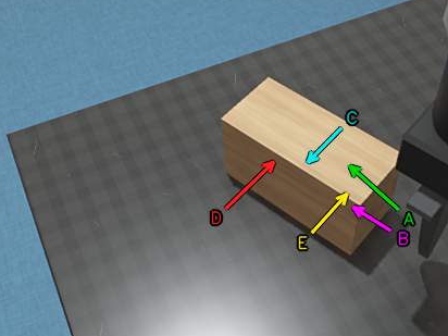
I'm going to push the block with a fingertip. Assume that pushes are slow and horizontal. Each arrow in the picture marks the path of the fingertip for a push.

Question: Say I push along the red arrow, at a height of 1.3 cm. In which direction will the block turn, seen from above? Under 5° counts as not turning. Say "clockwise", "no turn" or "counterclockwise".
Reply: clockwise
